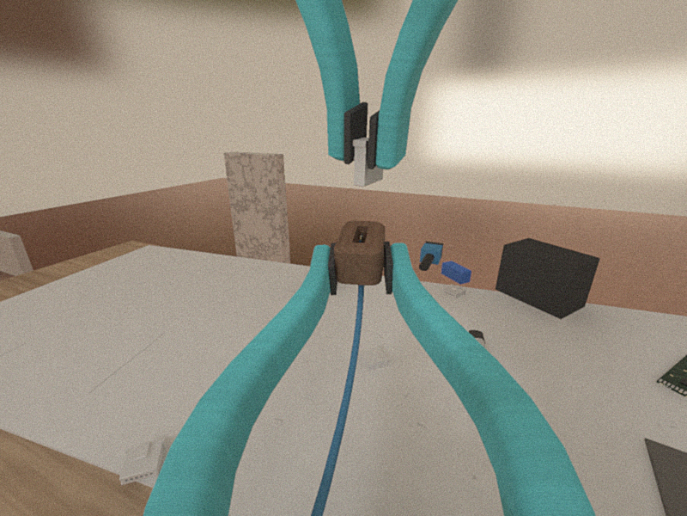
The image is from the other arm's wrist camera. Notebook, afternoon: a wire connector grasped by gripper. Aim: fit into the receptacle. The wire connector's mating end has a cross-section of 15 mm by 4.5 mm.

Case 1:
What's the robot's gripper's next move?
Swing the wire connector's back end 3° left and 5° to the near side, pivoting on its leading end. Twist it 23° counterclockwise, as seen from its back end. Shift the wire connector 0.3 cm left and 0.2 cm to the near side. Then slide it straight in.
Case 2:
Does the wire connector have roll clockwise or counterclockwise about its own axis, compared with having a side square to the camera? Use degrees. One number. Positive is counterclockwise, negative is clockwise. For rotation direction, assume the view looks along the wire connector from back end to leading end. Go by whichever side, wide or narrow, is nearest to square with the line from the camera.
-28
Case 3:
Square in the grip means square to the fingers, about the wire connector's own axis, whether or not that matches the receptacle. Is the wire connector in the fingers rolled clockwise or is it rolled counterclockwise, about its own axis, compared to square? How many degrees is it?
7° clockwise
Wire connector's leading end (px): (368, 182)
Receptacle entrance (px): (360, 234)
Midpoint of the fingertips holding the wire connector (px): (366, 159)
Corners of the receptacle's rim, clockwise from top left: (357, 225), (368, 226), (364, 243), (352, 242)
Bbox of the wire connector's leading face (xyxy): [353, 178, 382, 187]
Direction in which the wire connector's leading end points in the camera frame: [-0.02, 0.90, 0.43]
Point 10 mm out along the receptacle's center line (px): (360, 211)
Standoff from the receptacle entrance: 2.1 cm
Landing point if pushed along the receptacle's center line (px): (369, 231)
